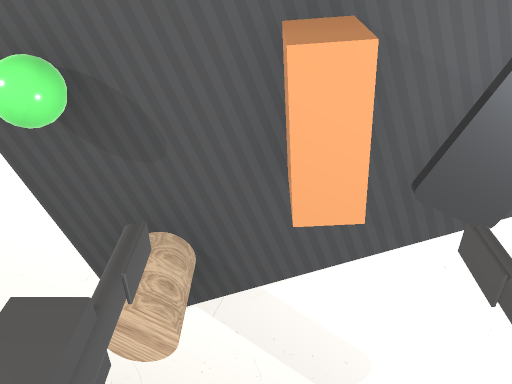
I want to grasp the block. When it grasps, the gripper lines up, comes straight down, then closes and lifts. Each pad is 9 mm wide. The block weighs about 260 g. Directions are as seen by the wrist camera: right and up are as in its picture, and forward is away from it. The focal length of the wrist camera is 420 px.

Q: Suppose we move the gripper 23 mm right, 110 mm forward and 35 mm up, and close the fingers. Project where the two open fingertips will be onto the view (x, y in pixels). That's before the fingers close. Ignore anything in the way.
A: (248, 145) and (402, 145)

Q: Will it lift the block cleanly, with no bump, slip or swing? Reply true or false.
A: false

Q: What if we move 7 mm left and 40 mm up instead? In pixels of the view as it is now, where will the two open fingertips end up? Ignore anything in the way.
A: (123, 77) and (435, 76)

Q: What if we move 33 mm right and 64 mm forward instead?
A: (269, 219) and (464, 219)
